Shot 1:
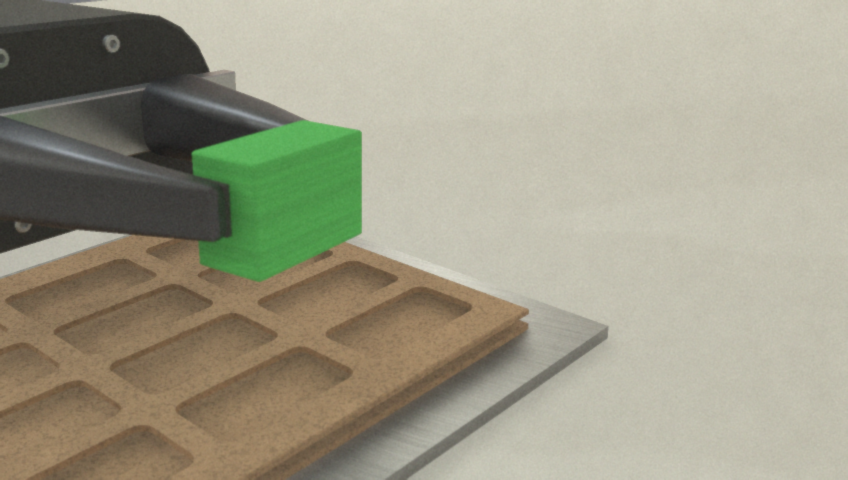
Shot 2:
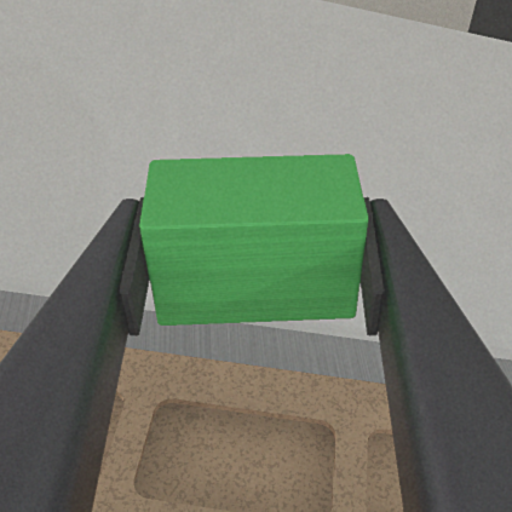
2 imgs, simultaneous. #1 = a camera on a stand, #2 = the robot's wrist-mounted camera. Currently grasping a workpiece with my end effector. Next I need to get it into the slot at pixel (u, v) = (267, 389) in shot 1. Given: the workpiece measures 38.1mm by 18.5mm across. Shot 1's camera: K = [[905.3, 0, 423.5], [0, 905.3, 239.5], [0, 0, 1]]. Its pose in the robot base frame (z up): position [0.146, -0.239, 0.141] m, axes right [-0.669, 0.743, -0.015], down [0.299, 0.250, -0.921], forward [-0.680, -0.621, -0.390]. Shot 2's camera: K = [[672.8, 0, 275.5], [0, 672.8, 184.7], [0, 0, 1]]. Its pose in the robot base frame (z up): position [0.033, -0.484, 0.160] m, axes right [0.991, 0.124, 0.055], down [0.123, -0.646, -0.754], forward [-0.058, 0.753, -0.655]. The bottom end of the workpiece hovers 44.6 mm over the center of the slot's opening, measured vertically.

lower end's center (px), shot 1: (284, 248)
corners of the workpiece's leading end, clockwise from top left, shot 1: (197, 264), (305, 219), (363, 233), (260, 283)
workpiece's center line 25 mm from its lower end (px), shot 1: (281, 145)
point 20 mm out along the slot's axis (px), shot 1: (260, 322)
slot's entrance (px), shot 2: (238, 457)
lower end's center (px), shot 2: (256, 286)
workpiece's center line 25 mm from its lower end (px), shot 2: (253, 192)
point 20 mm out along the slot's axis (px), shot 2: (240, 410)
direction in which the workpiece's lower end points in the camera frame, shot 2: [0.00, 0.76, 0.65]
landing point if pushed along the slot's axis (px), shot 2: (249, 406)
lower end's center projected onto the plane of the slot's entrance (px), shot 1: (298, 408)
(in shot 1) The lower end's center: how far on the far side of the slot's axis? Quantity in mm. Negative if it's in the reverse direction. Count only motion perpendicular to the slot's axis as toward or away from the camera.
-10.8
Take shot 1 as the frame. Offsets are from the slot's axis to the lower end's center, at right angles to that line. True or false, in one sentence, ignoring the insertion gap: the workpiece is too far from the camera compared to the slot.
False, it is not too far from the camera.
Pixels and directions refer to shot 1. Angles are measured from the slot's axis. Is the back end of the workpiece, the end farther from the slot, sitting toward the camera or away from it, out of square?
Away from it
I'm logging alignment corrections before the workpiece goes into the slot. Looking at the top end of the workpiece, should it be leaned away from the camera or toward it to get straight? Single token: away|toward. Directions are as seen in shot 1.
toward
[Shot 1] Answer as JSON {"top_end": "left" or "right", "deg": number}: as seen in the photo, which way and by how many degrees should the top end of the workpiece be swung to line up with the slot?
{"top_end": "left", "deg": 2.6}
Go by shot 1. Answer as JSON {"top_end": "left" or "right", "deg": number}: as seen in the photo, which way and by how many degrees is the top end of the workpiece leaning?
{"top_end": "right", "deg": 2.6}
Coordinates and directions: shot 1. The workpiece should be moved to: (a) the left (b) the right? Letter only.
a
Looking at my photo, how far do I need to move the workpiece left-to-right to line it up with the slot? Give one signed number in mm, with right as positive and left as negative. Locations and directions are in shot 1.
-7.5 mm
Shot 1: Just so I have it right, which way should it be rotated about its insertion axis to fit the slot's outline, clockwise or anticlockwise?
Clockwise
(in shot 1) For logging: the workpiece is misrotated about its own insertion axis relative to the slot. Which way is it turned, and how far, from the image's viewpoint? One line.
counterclockwise 9.9 degrees
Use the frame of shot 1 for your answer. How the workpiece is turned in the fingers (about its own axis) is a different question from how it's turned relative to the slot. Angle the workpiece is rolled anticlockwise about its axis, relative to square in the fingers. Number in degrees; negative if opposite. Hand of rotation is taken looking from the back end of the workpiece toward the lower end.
2.7
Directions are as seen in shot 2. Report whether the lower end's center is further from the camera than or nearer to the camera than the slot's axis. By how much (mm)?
further, 13.0 mm
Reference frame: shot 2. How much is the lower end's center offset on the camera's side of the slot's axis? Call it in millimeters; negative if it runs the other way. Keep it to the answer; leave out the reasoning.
-13.0
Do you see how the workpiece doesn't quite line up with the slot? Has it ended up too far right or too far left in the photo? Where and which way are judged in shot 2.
It's ended up too far right.
